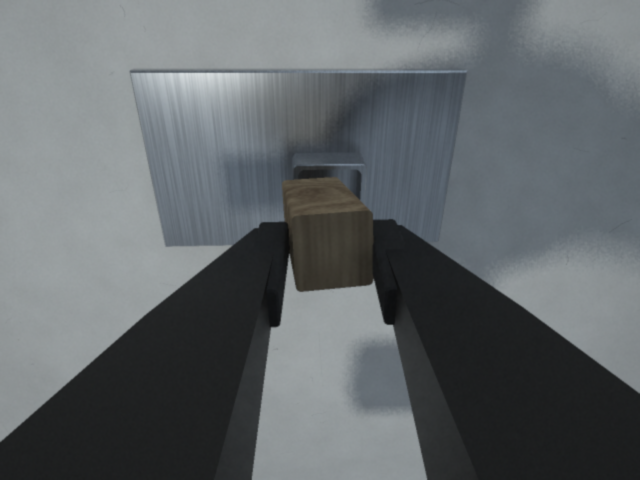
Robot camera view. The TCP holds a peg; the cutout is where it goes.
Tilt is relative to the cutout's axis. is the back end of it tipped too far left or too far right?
right
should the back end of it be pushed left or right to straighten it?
left
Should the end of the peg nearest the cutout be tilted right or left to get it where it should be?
right
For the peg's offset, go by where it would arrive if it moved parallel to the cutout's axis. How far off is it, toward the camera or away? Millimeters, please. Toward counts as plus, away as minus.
+0.9 mm
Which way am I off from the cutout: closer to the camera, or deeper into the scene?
Closer to the camera.
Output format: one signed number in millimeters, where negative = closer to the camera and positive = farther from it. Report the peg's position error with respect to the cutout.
-0.9
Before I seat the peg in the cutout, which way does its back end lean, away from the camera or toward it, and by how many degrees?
Toward the camera, by 11 degrees.
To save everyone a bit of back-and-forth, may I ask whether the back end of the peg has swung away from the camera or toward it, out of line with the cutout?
Toward
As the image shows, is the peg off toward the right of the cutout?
No
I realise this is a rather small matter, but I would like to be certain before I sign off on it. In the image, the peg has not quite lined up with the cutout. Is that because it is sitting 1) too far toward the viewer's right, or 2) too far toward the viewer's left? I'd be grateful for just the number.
2
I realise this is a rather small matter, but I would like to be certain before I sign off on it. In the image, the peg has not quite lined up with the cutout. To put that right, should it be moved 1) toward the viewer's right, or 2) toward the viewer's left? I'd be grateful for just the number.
1
